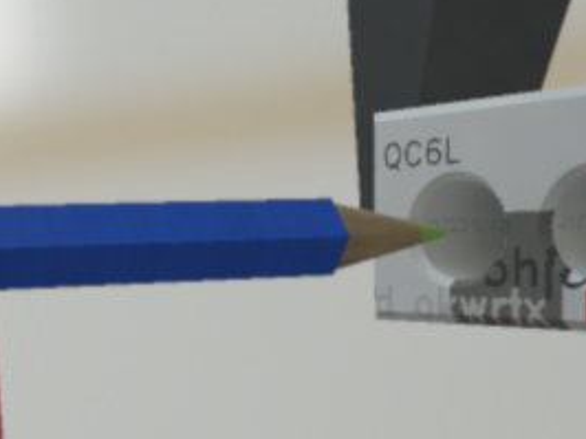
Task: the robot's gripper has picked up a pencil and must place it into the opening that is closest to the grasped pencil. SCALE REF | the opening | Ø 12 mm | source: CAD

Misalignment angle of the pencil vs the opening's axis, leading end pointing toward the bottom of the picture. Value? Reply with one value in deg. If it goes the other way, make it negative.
-2

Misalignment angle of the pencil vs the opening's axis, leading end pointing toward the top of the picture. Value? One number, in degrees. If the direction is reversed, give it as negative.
+2

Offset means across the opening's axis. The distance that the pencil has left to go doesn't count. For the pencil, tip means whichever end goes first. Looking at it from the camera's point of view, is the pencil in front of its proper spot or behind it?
front
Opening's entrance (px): [455, 229]
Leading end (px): [442, 232]
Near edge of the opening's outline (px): [500, 229]
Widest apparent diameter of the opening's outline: 100 px
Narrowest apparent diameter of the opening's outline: 86 px
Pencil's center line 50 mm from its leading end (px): [70, 245]
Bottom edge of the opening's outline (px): [454, 279]
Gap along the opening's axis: 4 mm
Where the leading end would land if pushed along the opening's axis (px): [472, 233]
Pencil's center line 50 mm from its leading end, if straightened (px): [71, 228]
